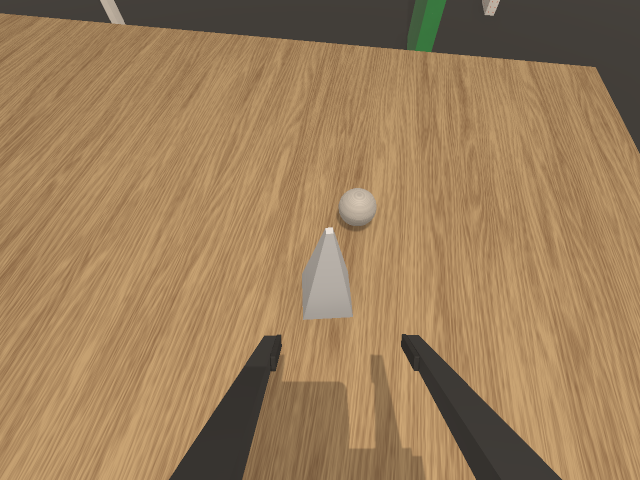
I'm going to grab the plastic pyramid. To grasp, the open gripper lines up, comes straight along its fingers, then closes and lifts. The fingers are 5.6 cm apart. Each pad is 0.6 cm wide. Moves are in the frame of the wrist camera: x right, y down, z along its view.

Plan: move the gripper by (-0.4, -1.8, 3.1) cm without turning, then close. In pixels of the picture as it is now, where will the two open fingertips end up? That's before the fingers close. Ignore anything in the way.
(281, 290) and (379, 290)

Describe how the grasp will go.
The fingers miss it, and close on air.
